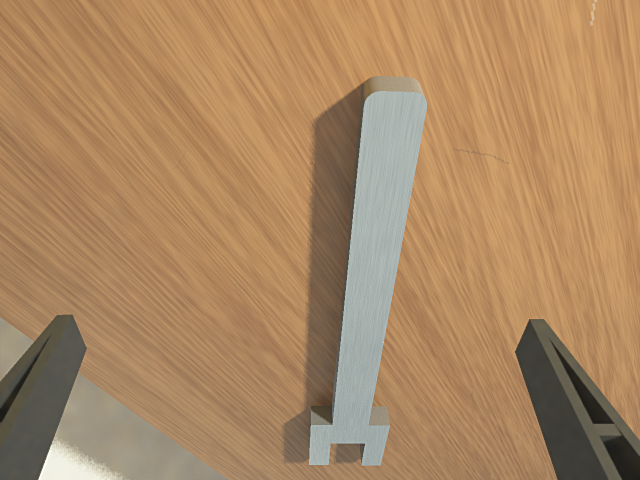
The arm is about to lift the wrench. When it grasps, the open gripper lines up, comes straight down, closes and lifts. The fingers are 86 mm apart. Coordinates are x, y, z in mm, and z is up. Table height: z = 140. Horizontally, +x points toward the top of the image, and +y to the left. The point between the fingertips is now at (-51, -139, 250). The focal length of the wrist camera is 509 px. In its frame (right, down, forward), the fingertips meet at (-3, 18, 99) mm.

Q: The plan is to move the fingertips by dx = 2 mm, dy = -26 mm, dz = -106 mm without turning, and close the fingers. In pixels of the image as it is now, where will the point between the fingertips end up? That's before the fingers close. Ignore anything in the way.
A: (379, 93)

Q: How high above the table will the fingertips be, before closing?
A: 4 mm

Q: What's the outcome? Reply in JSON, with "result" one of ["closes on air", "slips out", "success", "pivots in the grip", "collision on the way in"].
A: {"result": "pivots in the grip"}

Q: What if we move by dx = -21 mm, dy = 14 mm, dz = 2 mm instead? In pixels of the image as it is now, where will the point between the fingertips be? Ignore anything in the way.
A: (241, 402)

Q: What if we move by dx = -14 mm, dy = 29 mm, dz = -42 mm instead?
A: (201, 249)

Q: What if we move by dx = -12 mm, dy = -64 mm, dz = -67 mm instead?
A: (511, 187)

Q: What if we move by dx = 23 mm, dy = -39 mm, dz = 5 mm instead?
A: (547, 262)
